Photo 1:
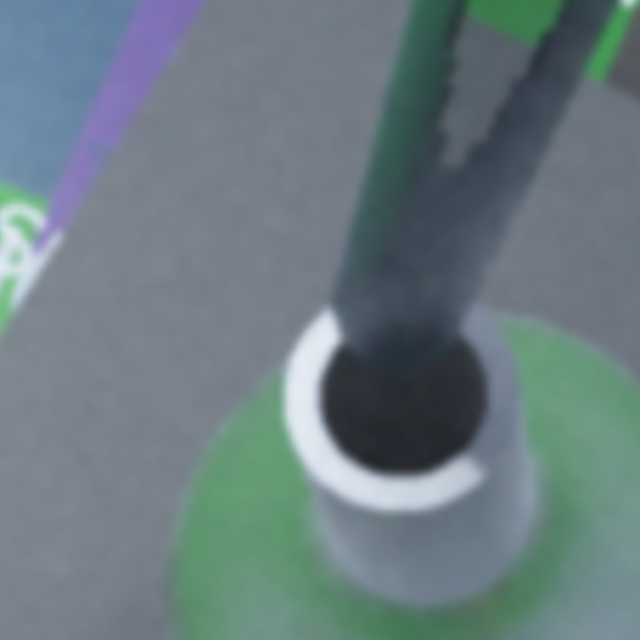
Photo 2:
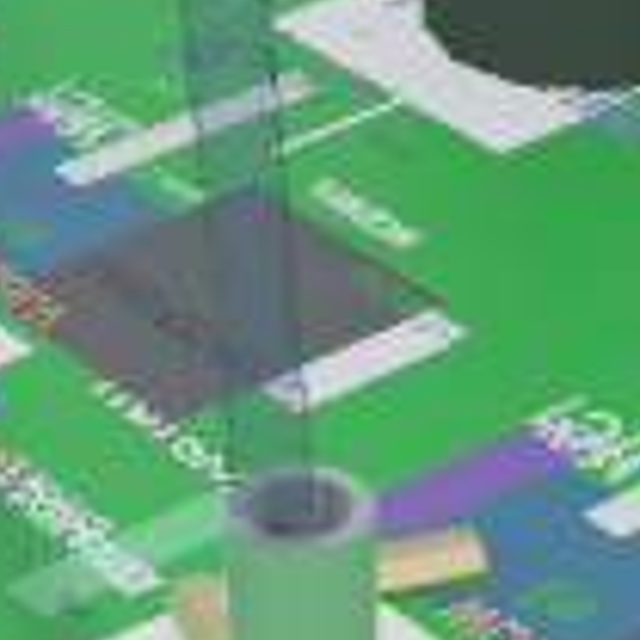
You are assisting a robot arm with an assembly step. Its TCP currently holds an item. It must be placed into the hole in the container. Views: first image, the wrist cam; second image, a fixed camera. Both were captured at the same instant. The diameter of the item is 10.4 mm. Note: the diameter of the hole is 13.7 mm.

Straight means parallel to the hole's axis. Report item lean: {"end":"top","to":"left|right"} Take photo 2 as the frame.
{"end":"top","to":"left"}

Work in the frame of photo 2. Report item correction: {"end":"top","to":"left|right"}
{"end":"top","to":"right"}

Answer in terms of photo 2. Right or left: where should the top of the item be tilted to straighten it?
right

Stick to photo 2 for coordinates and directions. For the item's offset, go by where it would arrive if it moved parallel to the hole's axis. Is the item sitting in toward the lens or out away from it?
in

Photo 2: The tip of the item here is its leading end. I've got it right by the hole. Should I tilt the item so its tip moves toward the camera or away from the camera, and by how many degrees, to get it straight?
Tip away from the camera, 11°

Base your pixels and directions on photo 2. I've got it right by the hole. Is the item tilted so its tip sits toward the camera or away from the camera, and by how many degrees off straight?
Tip toward the camera, 11°

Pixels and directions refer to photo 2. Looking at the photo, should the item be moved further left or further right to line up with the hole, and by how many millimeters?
Further right, 3 mm
